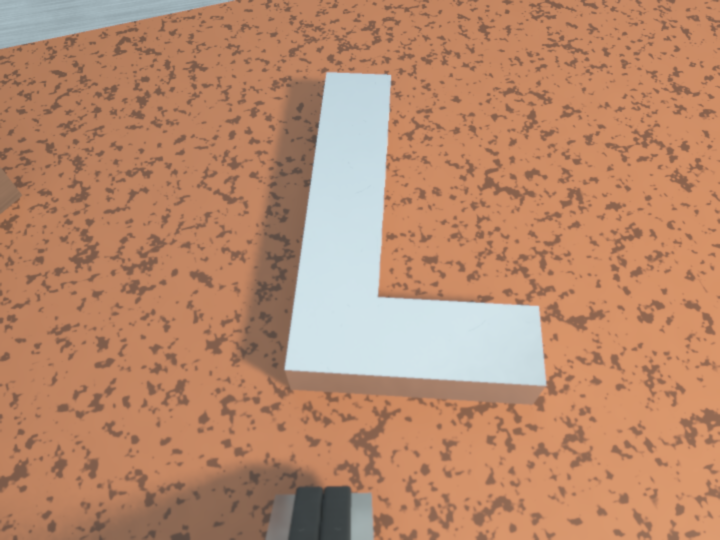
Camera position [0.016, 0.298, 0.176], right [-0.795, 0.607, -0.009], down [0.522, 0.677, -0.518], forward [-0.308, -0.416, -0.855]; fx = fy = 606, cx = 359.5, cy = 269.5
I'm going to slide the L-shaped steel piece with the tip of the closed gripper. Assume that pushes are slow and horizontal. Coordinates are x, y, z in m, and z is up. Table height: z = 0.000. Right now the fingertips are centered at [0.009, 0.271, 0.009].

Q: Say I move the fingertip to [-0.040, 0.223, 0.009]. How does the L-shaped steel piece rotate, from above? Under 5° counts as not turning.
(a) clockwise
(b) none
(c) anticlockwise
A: b

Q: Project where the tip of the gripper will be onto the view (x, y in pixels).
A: [364, 290]

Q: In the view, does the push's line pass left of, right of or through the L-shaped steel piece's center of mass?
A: Through it
